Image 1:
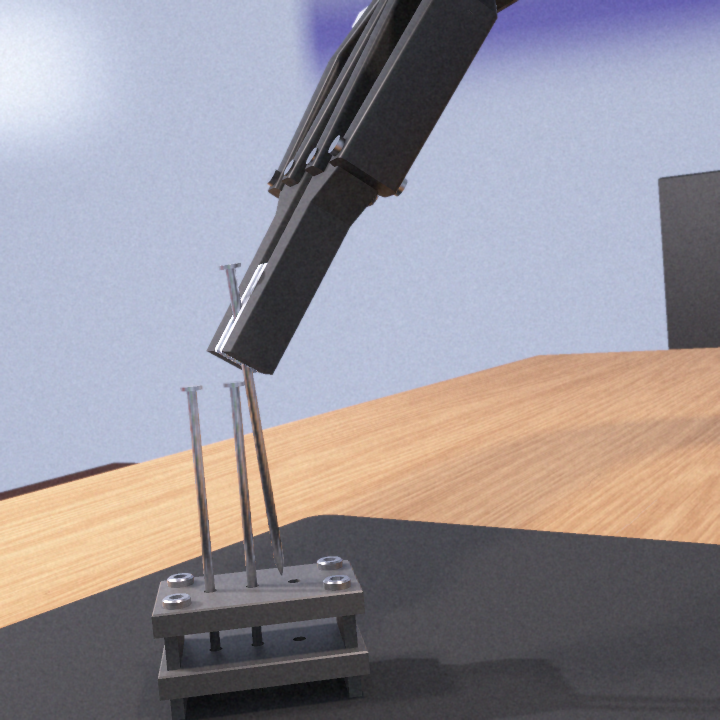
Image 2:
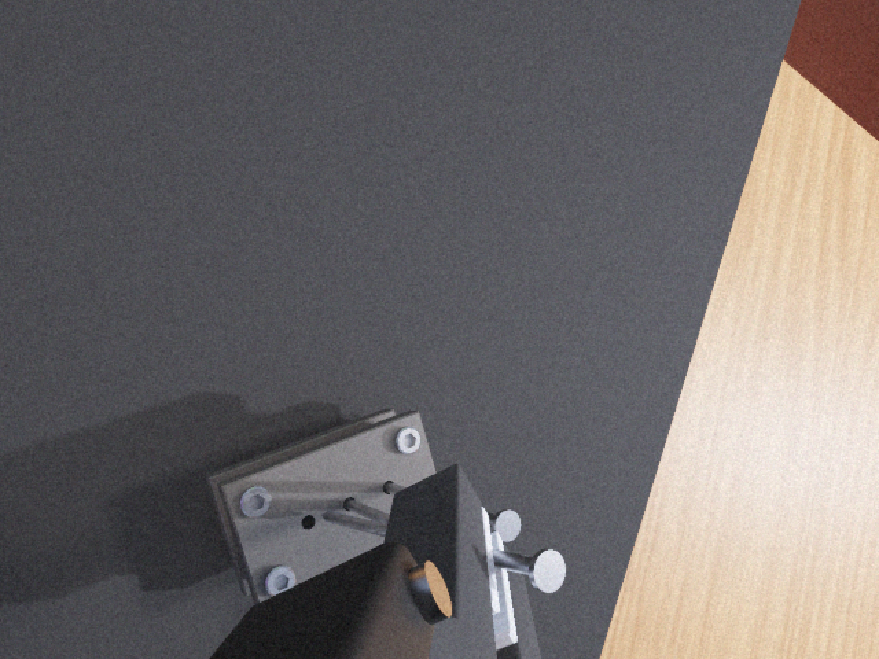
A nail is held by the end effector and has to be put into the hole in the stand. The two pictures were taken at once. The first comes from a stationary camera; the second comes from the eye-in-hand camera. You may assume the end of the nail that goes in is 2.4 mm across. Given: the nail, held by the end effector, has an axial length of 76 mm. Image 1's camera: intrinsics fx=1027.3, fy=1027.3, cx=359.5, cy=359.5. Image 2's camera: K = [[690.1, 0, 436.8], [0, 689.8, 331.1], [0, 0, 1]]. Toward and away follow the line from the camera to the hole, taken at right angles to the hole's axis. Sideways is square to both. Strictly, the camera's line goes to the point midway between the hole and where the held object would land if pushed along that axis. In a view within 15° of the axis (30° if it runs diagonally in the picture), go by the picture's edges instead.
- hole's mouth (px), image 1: (294, 581)
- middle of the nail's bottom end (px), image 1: (281, 575)
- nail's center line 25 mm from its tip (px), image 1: (265, 476)
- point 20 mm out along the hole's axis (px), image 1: (287, 500)
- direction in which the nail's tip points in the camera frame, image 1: [0.15, 0.98, 0.12]
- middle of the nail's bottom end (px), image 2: (322, 514)
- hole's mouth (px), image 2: (308, 522)
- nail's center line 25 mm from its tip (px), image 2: (372, 527)
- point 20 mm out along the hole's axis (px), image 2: (339, 540)
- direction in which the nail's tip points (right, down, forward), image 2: [-0.52, 0.13, 0.84]
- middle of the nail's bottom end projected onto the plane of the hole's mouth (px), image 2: (319, 513)
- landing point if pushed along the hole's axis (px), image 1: (282, 583)
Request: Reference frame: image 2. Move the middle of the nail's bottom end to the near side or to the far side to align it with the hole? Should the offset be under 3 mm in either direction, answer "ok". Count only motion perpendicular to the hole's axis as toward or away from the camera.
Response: ok
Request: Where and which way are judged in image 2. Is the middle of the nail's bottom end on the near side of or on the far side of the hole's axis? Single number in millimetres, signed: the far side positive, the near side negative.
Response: 1
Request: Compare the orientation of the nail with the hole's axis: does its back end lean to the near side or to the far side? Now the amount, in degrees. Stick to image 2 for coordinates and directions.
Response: far side, 1°
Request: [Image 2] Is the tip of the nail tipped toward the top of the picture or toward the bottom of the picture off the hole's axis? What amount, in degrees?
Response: down, 5°
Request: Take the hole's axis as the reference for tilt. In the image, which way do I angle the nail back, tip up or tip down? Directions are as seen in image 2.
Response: Tip up
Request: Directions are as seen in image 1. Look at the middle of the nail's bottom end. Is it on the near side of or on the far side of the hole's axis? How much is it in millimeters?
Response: near side, 1 mm
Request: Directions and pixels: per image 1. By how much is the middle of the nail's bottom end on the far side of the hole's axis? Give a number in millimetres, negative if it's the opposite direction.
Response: -1
